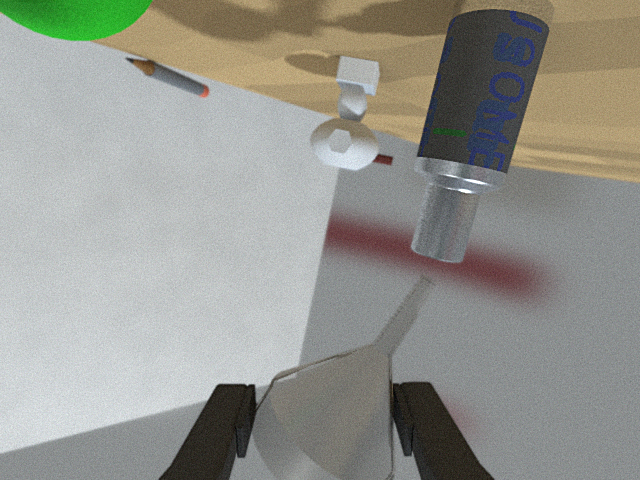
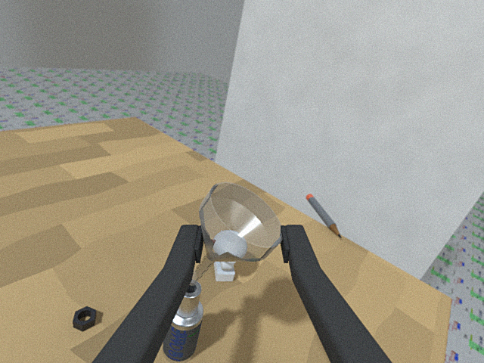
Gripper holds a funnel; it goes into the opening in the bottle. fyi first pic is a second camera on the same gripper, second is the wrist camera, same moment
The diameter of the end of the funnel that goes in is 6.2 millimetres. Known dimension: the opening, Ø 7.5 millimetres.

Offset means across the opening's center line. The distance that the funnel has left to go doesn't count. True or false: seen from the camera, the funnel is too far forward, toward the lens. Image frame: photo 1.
True
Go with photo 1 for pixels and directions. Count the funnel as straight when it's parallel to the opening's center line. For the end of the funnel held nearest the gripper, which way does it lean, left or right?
left
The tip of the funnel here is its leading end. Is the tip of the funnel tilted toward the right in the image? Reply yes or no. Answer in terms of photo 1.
yes
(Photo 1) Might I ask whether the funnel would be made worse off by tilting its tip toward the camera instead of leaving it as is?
No
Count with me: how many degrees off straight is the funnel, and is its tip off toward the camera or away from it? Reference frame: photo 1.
9 degrees, away from the camera.
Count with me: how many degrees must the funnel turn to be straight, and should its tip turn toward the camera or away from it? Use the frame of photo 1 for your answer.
9 degrees, toward the camera.
